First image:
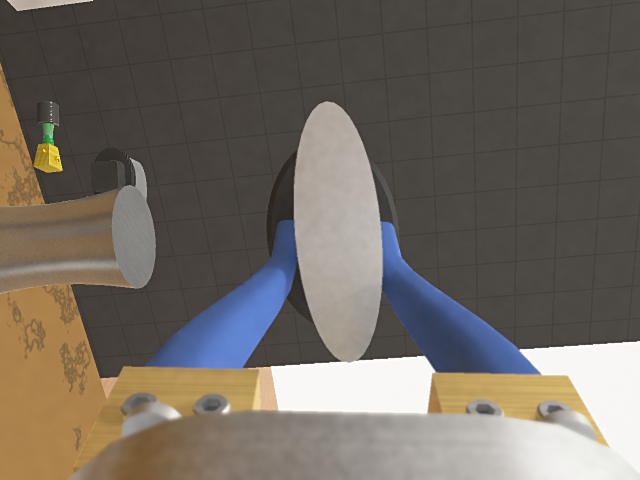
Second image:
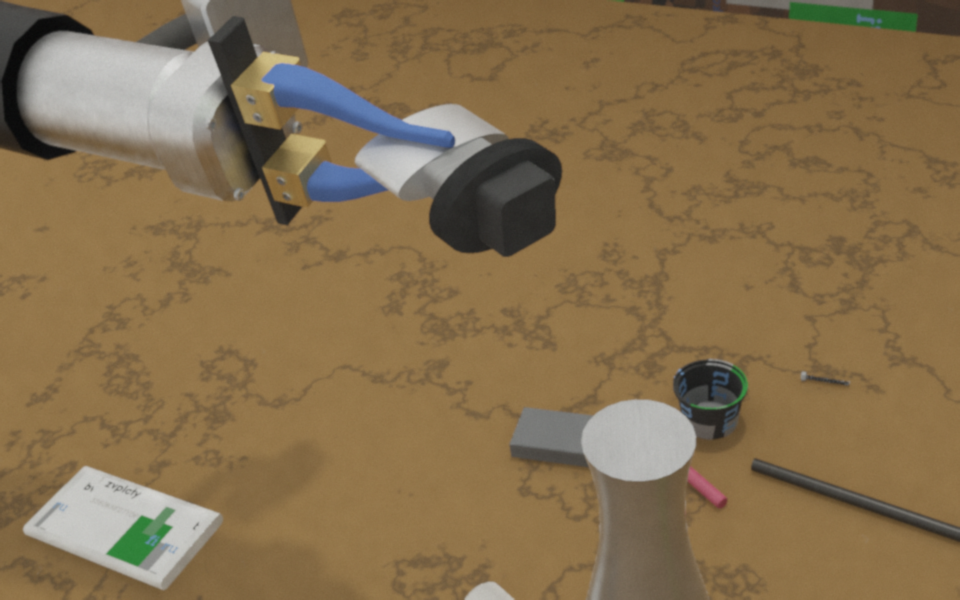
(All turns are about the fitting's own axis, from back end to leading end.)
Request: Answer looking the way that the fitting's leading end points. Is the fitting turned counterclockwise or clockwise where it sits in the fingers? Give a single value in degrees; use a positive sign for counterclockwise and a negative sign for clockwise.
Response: 6.2
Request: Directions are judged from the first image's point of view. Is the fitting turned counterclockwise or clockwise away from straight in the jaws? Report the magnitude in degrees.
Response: 6.2 degrees counterclockwise
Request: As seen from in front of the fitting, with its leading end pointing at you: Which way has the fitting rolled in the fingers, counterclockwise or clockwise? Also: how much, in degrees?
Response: 6.2 degrees clockwise
